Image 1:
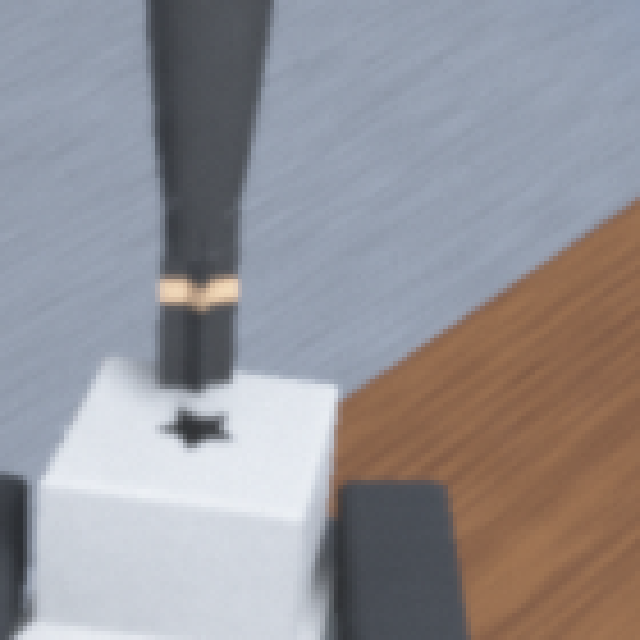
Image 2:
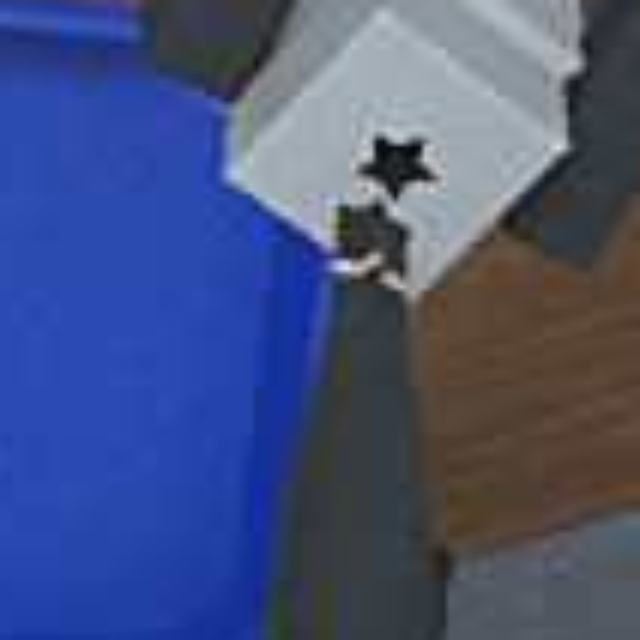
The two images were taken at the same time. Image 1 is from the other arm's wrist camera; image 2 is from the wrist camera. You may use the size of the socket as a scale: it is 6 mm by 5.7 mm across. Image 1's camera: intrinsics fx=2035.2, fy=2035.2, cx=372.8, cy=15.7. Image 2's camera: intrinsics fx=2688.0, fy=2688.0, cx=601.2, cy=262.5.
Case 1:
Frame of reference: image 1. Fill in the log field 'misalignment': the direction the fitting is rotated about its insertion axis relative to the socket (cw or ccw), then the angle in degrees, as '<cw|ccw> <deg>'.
ccw 20
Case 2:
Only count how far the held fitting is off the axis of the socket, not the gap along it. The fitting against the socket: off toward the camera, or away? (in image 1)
away
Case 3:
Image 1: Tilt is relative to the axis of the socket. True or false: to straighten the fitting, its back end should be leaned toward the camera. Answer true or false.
true
